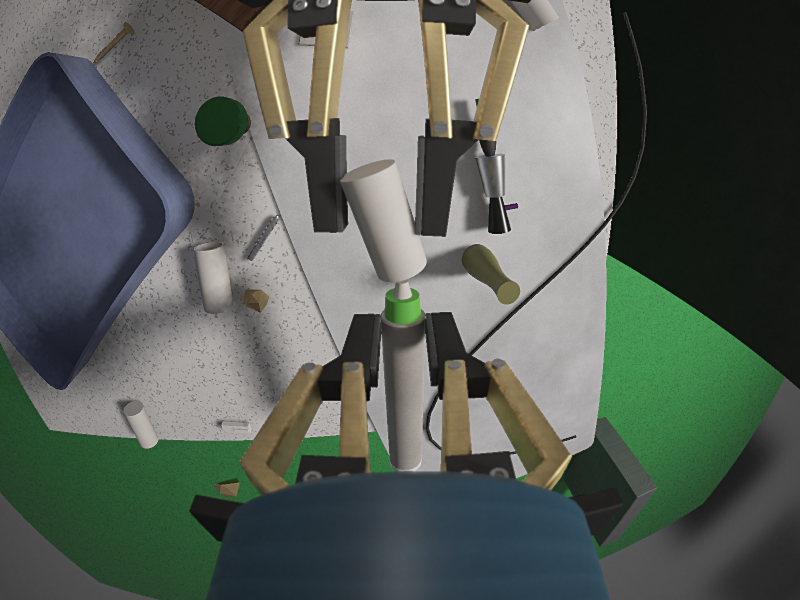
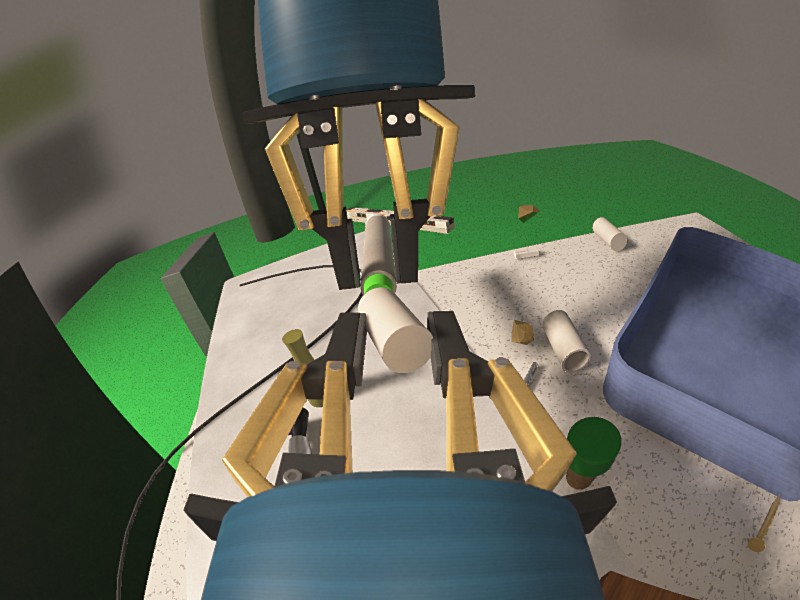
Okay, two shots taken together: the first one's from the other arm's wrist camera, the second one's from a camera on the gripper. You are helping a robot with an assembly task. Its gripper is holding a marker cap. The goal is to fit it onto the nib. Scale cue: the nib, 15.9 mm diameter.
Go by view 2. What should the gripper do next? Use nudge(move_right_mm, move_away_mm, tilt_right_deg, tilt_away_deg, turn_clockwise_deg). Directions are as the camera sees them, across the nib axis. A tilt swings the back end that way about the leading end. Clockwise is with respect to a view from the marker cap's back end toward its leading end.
nudge(0.1, 0.8, -15, 8, 0)
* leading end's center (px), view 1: (401, 267)
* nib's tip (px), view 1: (402, 281)
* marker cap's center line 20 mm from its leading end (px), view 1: (386, 223)
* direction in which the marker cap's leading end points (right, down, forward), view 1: [0.30, 0.78, 0.54]
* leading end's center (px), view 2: (378, 307)
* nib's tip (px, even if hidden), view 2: (378, 302)
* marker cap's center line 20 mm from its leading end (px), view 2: (391, 325)
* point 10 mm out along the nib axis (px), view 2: (379, 313)
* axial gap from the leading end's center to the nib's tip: 6.5 mm
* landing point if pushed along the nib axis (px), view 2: (378, 301)
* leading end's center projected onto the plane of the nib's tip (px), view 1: (402, 282)
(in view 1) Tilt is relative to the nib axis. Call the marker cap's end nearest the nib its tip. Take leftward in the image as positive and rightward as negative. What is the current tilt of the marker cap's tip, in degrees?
-16°
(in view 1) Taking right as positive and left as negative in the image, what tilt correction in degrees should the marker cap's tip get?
-16°
